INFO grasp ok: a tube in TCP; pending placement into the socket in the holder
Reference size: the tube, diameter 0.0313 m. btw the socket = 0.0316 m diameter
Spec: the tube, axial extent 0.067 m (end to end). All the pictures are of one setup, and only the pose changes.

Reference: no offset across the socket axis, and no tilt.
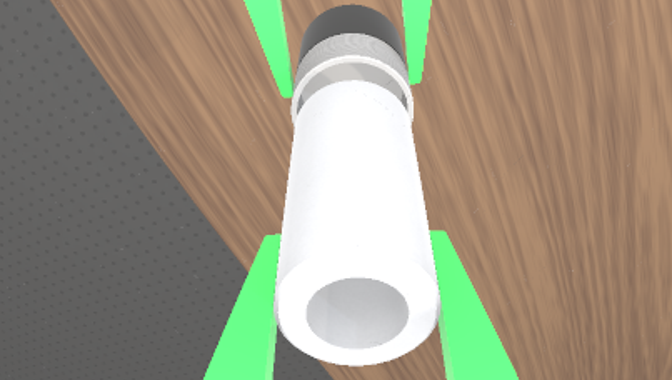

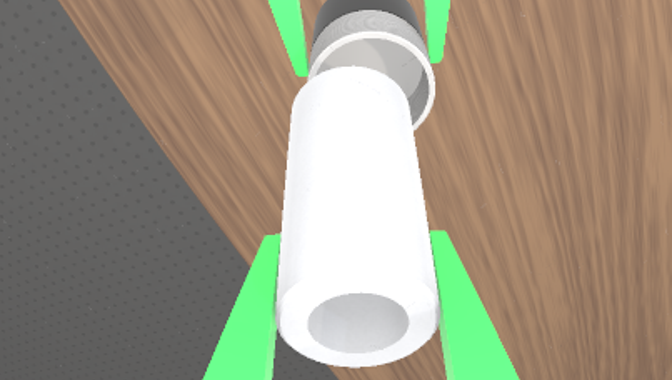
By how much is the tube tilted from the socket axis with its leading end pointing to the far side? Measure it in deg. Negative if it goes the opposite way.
-6.6
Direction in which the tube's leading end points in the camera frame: [-0.04, -0.71, 0.71]

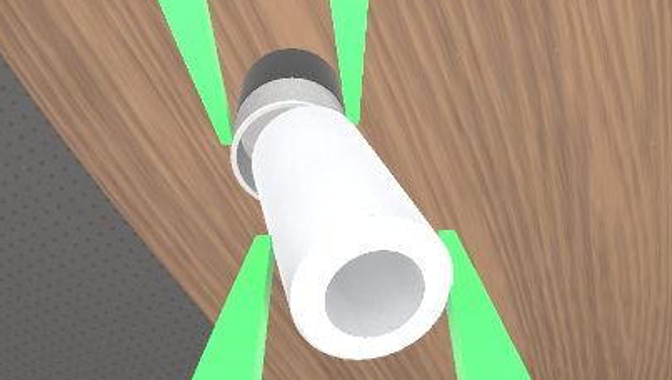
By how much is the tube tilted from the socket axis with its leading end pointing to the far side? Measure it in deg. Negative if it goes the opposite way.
6.7
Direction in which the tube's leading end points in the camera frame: [-0.27, -0.46, 0.85]

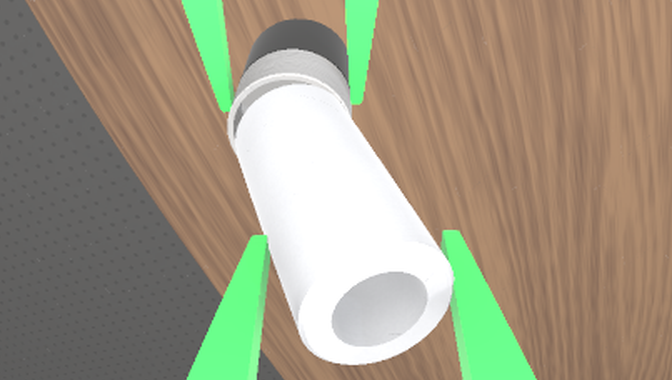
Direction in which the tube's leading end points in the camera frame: [-0.33, -0.59, 0.74]

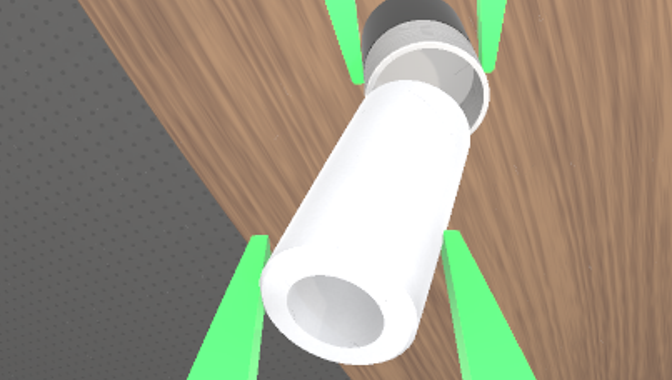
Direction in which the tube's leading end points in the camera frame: [0.26, -0.61, 0.74]

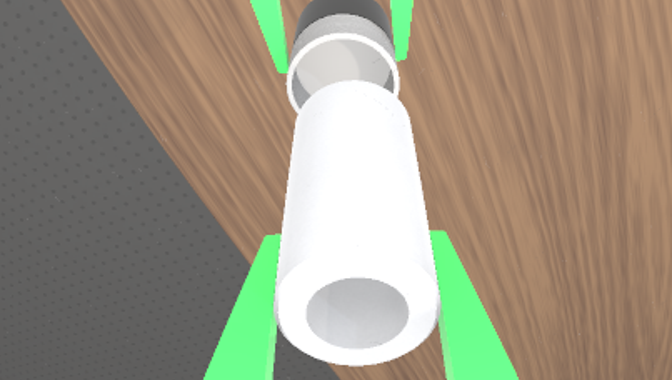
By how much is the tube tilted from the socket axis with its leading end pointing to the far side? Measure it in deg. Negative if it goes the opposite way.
0.0
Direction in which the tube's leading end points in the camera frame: [-0.04, -0.62, 0.78]

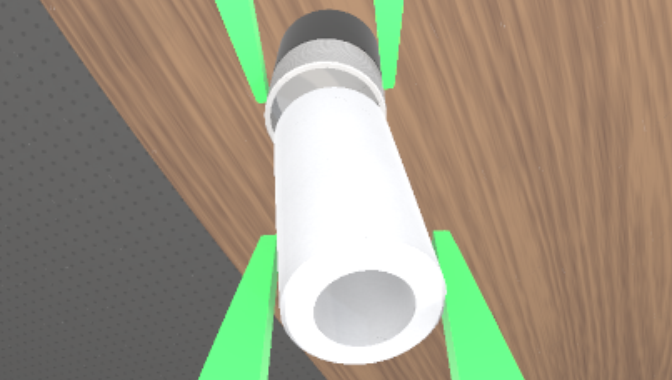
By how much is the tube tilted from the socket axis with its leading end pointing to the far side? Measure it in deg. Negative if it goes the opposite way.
3.1
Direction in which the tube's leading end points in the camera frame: [-0.14, -0.58, 0.80]

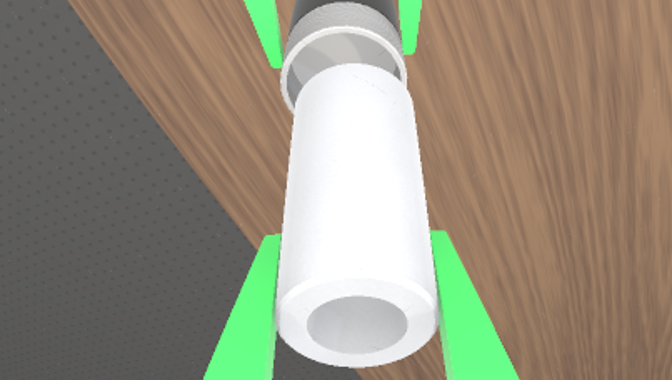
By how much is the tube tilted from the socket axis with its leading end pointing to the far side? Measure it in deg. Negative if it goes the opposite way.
-4.3
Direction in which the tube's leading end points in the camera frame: [-0.03, -0.72, 0.69]
